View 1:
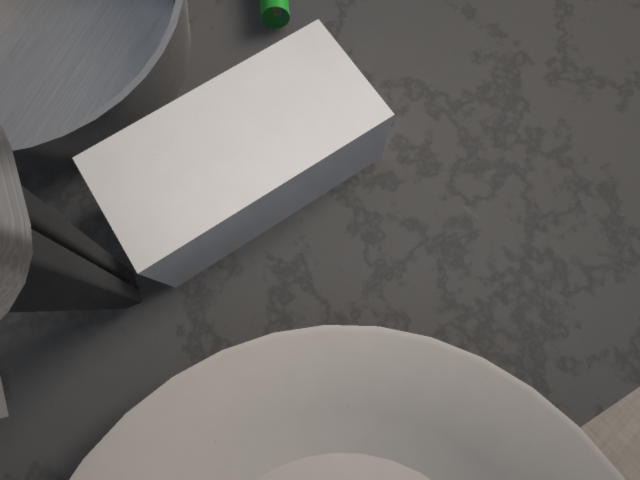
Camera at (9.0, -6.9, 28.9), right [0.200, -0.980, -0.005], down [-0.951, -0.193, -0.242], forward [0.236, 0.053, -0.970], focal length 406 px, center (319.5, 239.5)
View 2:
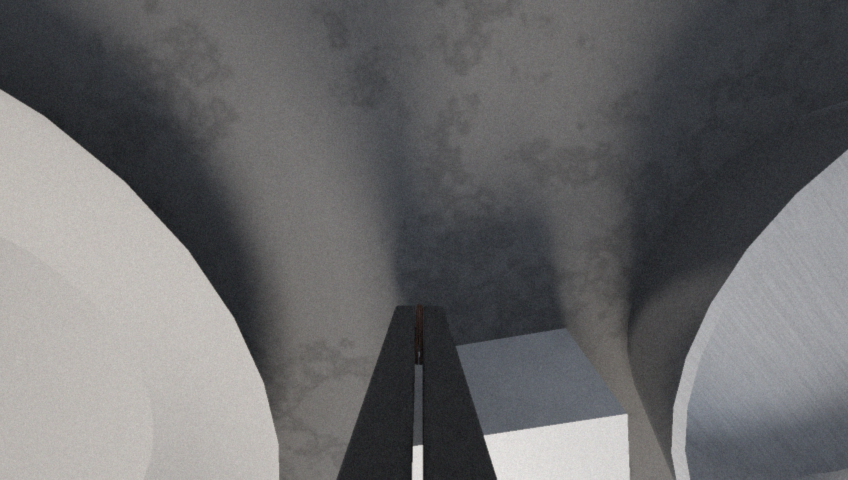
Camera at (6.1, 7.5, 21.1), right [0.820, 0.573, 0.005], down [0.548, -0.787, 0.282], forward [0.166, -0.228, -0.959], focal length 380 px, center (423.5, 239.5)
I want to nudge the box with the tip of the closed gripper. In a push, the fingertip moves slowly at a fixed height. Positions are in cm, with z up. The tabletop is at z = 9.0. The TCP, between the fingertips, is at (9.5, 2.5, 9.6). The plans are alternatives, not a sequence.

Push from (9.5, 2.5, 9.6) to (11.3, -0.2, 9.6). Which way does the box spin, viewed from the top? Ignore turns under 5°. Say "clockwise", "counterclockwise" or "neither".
counterclockwise

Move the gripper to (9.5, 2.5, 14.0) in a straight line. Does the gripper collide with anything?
No.

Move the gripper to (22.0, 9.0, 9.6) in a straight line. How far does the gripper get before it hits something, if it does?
About 2.2 cm

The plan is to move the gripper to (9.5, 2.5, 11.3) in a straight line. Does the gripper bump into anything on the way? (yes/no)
no
